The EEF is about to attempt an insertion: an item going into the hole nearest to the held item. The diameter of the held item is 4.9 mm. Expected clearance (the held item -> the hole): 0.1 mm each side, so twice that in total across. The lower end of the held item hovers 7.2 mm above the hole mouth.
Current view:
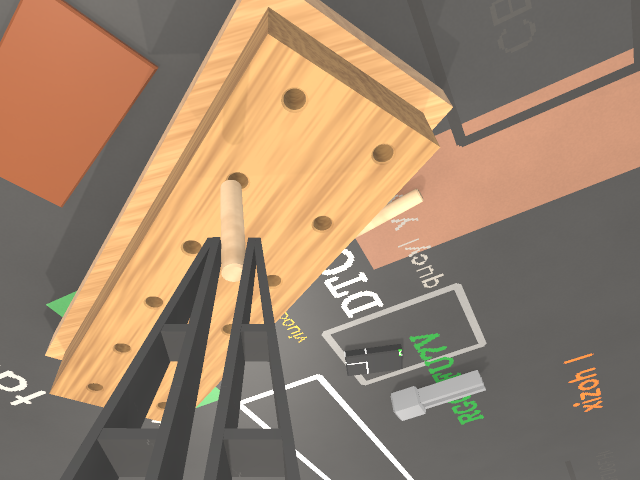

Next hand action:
Tilt the item's back end 5° left, pivoting on its tip. Shift the item 1.5 mm right and 3.3 mm to the far side. Then slide it straight in.

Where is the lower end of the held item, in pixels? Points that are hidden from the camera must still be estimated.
(231, 187)

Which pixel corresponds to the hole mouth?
(237, 182)

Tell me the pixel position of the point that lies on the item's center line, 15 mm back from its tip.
(232, 227)

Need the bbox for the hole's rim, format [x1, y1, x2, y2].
[227, 173, 248, 190]

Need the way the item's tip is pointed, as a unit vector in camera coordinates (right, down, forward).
[-0.16, -0.65, 0.74]

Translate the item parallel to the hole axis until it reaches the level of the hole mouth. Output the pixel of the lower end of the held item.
(232, 170)
